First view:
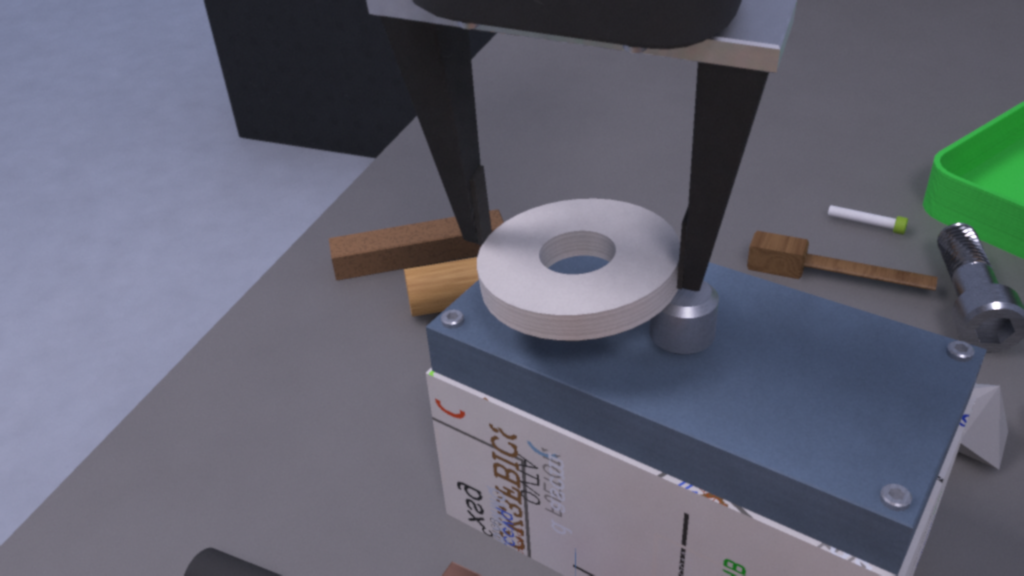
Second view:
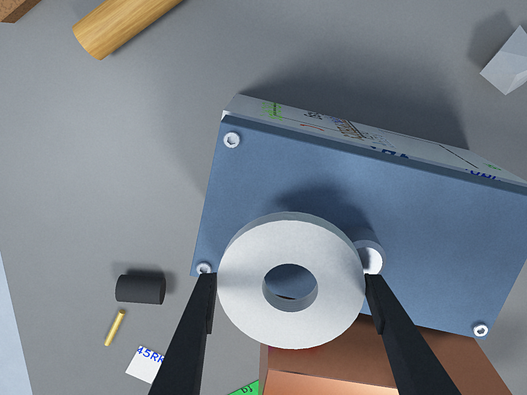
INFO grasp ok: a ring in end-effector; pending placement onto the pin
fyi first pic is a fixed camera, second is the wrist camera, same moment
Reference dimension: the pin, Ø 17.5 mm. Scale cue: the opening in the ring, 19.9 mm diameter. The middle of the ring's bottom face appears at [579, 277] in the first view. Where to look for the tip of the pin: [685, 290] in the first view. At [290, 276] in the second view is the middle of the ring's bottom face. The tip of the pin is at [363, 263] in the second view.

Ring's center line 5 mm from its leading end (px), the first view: [578, 261]
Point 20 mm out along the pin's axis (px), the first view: [690, 226]
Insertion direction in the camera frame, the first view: [0.05, 0.79, 0.61]
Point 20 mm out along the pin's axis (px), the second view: [376, 293]
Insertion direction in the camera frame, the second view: [0.02, -0.34, 0.94]
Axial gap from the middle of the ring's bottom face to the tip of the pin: 2.0 mm
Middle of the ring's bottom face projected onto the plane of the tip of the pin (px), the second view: [290, 273]
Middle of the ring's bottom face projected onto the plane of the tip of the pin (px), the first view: [579, 283]
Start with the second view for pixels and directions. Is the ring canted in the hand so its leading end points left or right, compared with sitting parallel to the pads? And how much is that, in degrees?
Right, 6°
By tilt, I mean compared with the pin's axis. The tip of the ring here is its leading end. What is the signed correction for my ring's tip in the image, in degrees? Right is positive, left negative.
-4°
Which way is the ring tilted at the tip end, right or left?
Right
